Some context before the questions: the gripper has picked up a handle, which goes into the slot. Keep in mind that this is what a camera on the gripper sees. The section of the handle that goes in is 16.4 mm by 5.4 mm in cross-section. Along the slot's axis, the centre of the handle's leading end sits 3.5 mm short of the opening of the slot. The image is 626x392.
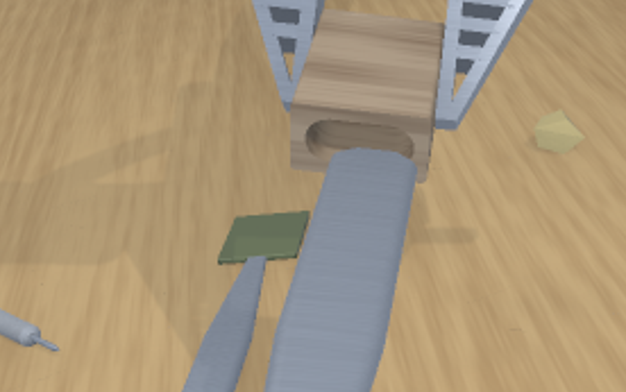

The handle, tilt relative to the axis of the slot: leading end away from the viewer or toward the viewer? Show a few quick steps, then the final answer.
If it were straight, the handle would be seen about 36° from end-on
It's seen about 29° from end-on
Its rear end leans 36 - 29 = 7° toward the viewer, so its leading end points away from the viewer
Answer: away
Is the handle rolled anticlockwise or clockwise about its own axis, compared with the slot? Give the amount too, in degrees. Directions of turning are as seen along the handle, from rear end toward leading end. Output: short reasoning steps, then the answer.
Across its leading end, its midline runs from (350, 154) to (402, 159)
Matched to the slot, that would run from (350, 154) to (402, 159)
So it's rolled about 0°
Answer: 0°
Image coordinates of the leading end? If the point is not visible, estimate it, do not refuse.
(376, 157)
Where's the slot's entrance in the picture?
(359, 144)
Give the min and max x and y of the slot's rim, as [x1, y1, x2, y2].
[305, 119, 413, 168]
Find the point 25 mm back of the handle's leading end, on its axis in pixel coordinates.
(359, 224)
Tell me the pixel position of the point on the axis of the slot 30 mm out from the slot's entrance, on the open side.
(336, 241)
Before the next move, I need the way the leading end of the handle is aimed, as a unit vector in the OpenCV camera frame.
[-0.05, -0.50, 0.87]
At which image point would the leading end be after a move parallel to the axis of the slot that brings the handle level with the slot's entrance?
(378, 146)
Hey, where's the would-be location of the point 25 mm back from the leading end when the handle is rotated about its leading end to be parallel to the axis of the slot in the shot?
(358, 238)
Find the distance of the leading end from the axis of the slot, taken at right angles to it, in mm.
3.6
